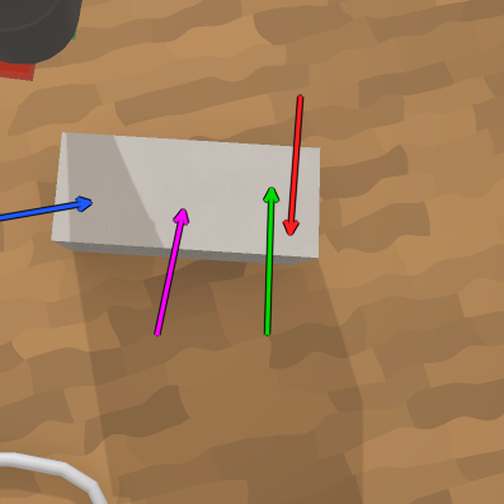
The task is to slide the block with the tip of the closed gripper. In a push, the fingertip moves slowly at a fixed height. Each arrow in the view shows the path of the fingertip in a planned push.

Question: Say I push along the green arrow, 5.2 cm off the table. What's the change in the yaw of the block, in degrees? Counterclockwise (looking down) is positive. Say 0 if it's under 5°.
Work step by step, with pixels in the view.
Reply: The push goes from [267, 333] to [271, 190].
In the view, it goes mostly up.
The center of mass is at [185, 204]. Projected to the push's height, it's at [187, 195].
The push's line passes right of the center of mass.
Pushing up, right of the center of mass, turns it counterclockwise.
Answer: 27
